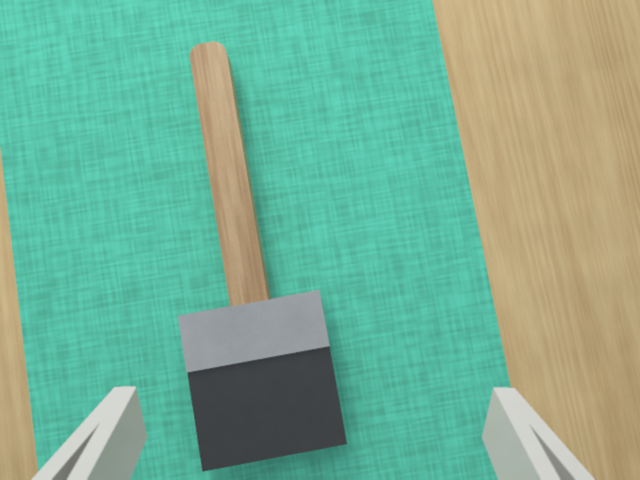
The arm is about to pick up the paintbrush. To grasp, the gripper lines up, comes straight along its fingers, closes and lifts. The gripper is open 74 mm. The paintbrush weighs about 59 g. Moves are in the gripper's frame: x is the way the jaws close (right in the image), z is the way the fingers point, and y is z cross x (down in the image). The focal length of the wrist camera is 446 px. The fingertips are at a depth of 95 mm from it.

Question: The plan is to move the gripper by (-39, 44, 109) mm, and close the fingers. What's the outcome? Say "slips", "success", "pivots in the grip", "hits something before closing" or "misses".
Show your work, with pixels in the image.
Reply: Open fingertips: (156, 303) and (312, 303)
Their height above the table: 8 mm
Way in: a finger hits the paintbrush at (318, 327).
Answer: hits something before closing
